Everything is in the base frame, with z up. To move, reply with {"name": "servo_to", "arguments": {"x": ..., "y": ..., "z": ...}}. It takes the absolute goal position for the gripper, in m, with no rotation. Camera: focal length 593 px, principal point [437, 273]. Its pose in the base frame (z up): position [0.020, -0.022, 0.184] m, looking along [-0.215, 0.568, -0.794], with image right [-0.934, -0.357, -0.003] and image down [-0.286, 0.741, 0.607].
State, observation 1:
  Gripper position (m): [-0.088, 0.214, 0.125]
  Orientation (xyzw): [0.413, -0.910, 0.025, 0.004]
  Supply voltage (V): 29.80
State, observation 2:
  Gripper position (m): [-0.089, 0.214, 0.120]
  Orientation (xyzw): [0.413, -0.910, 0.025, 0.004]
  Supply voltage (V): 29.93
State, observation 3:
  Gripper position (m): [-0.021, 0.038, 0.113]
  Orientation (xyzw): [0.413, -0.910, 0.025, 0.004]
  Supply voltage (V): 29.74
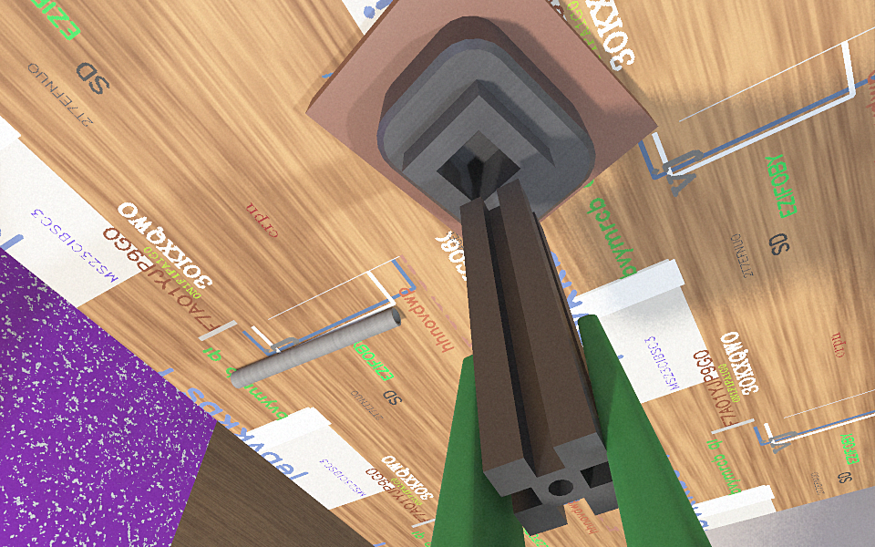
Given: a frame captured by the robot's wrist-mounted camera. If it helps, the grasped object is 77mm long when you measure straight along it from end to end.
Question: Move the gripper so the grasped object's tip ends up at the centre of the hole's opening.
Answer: {"name": "servo_to", "arguments": {"x": -0.015, "y": 0.036, "z": 0.095}}
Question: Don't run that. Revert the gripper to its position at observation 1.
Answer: {"name": "servo_to", "arguments": {"x": -0.088, "y": 0.214, "z": 0.125}}
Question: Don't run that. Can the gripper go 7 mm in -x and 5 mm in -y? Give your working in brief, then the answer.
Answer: Now at [-0.021, 0.038, 0.113]
Move by [-0.007, -0.005, 0.000]
x: -0.021 - 0.007 = -0.028
y: 0.038 - 0.005 = 0.033
z: 0.113 + 0.000 = 0.113
Answer: {"name": "servo_to", "arguments": {"x": -0.028, "y": 0.033, "z": 0.113}}
